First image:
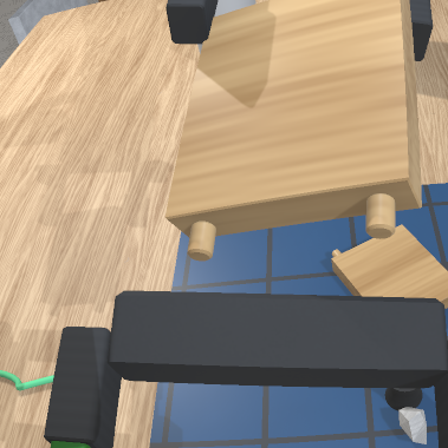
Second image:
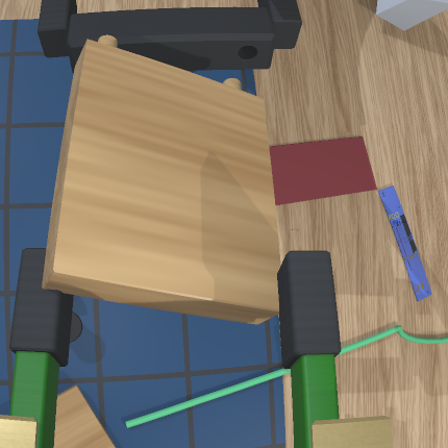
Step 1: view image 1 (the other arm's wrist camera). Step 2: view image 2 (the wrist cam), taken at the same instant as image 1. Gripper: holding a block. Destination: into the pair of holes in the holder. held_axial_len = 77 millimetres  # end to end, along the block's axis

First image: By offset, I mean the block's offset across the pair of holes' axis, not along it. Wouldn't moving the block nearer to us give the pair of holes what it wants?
No
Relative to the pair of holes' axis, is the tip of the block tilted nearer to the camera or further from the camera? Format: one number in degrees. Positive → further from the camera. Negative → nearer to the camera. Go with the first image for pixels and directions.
0
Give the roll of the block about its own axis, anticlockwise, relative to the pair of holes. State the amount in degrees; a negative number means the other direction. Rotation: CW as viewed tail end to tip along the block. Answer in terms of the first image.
-25
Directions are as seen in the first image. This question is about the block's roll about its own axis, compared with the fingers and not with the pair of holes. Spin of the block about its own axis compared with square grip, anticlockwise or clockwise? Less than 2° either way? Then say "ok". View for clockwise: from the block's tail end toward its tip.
clockwise
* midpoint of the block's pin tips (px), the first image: [283, 245]
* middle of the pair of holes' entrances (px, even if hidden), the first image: [260, 303]
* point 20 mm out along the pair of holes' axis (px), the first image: [263, 221]
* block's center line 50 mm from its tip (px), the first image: [299, 72]
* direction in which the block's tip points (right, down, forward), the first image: [-0.08, 0.93, -0.35]
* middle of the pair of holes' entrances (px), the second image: [184, 54]
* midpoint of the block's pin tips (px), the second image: [172, 62]
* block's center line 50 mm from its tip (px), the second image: [170, 200]
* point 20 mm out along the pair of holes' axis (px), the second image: [189, 97]
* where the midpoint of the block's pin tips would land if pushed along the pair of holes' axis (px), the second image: [170, 39]
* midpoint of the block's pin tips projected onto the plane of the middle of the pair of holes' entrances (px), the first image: [282, 292]
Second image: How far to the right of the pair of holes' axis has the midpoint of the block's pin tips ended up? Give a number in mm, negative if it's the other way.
-4.2
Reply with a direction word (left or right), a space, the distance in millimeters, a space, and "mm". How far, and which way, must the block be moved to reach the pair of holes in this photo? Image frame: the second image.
right 4.2 mm
